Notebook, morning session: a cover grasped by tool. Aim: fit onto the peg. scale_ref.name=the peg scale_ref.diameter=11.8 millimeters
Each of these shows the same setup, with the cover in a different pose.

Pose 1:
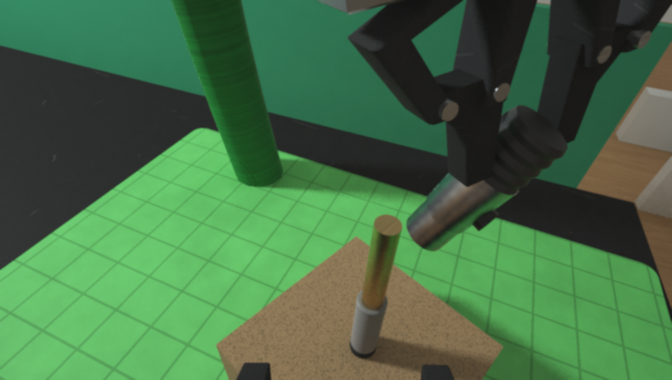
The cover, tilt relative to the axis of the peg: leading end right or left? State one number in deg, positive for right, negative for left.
-24
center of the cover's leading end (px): (424, 232)
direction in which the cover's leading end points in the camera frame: [-0.45, 0.60, 0.66]

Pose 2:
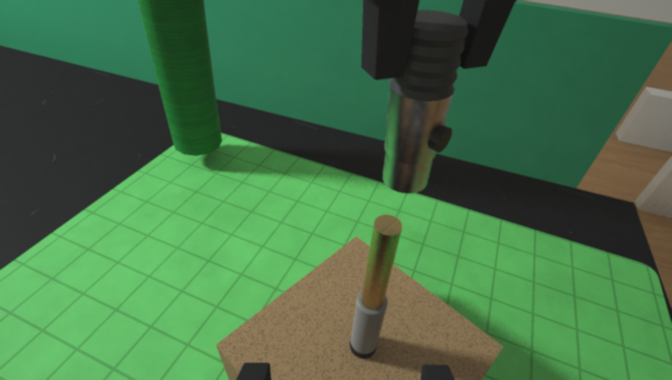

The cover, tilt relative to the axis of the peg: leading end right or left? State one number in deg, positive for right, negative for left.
2
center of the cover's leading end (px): (404, 179)
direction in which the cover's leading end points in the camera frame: [-0.03, 0.74, 0.67]

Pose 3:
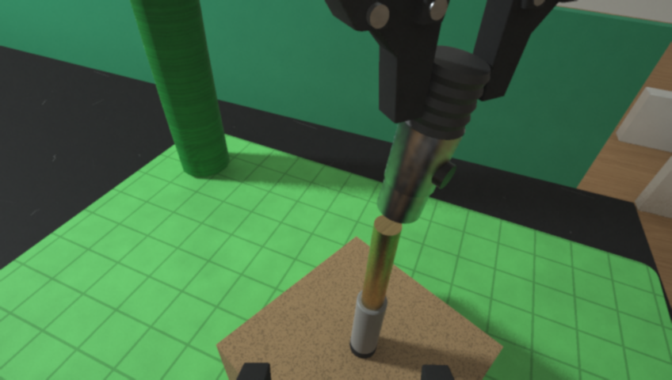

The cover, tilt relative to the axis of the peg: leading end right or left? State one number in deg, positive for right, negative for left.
-7
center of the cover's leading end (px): (398, 207)
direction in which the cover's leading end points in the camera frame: [-0.18, 0.72, 0.66]

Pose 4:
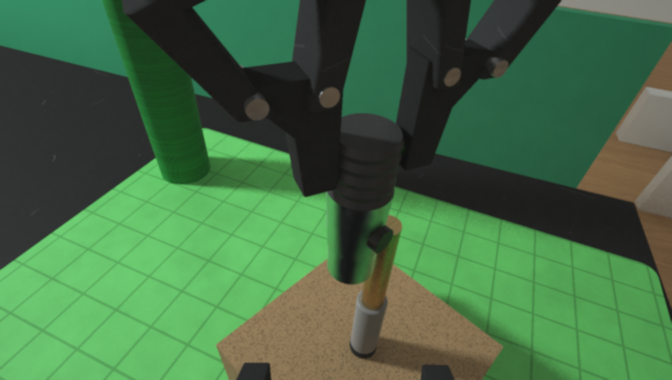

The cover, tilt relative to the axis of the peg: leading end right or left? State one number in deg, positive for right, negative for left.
0
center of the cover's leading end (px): (350, 265)
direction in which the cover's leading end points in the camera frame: [-0.07, 0.74, 0.67]

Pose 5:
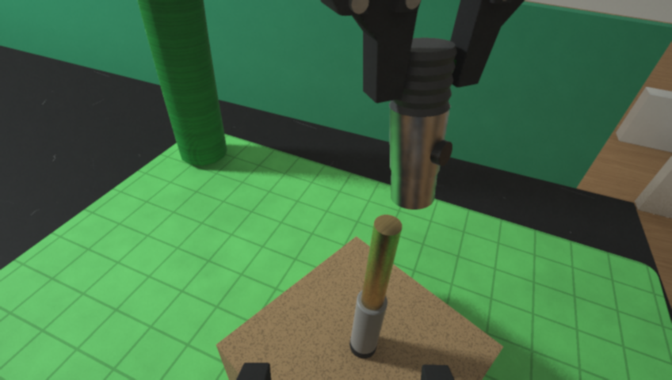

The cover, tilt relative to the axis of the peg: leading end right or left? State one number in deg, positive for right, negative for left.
8
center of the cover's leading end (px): (412, 197)
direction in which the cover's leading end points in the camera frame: [0.04, 0.82, 0.57]

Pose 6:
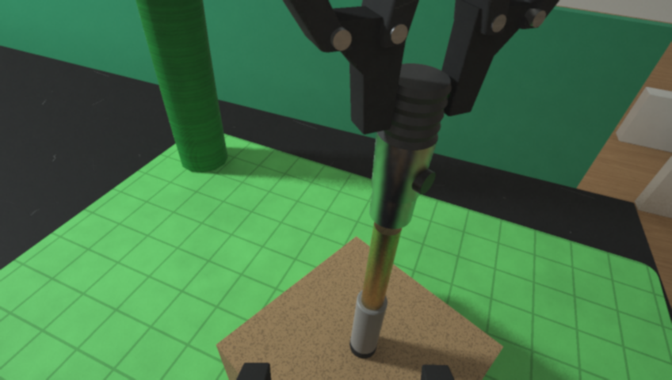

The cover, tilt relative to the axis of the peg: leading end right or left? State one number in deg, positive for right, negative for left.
0
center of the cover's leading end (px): (390, 213)
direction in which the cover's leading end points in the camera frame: [-0.06, 0.74, 0.67]

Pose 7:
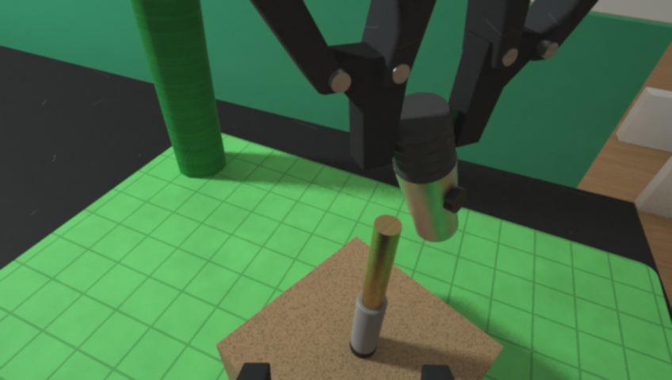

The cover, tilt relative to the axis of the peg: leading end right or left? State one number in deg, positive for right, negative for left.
16
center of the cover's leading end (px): (436, 224)
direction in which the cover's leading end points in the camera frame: [0.29, 0.61, 0.74]
